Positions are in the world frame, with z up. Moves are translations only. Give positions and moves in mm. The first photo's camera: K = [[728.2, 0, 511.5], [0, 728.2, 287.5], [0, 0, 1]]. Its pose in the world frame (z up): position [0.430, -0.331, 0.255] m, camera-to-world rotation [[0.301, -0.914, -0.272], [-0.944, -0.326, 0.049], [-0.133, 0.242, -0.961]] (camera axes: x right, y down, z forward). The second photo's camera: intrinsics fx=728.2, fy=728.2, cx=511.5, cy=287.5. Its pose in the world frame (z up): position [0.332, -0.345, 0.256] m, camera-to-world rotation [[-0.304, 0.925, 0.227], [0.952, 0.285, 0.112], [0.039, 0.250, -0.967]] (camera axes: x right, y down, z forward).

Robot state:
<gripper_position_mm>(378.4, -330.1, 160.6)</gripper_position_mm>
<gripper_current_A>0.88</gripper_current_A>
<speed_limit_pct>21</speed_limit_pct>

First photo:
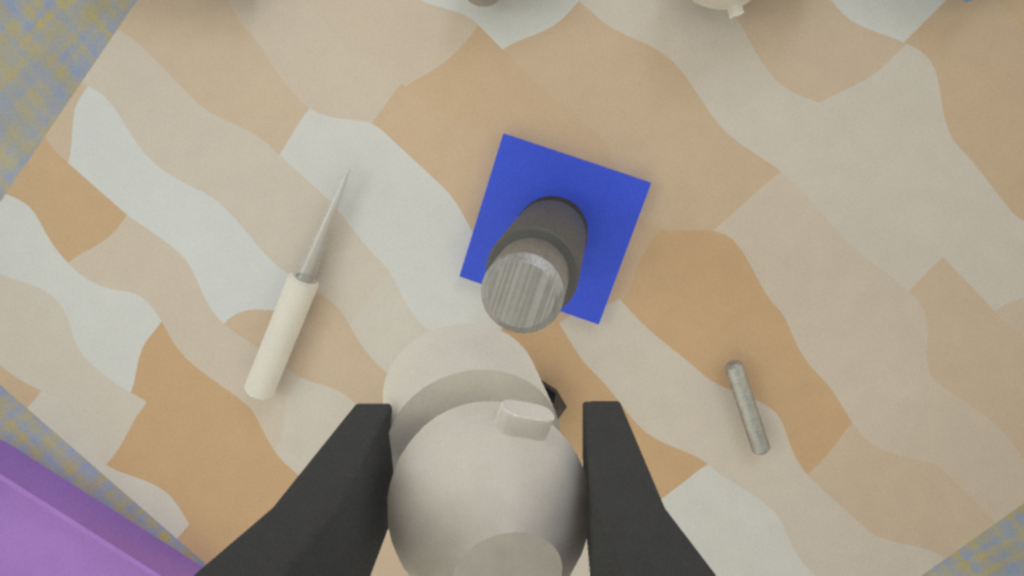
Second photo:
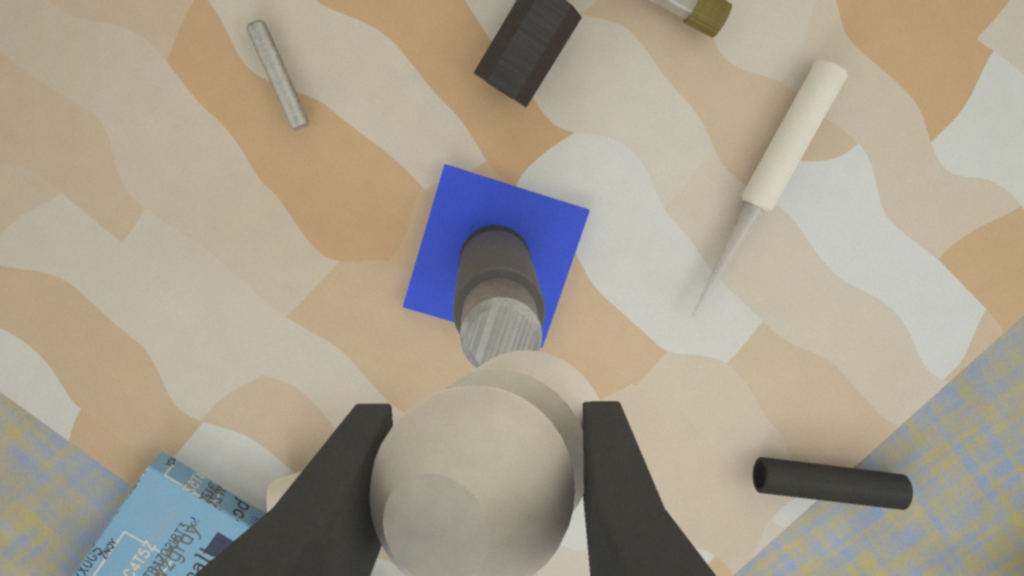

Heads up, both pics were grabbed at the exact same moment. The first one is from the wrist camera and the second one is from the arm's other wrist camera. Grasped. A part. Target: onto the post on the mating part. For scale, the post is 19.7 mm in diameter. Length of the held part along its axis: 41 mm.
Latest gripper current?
0.88 A
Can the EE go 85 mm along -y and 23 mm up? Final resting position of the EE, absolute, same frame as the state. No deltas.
(378.4, -415.1, 183.6)
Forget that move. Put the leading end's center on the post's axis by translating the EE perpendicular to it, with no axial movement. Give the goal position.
(382.1, -332.5, 160.6)
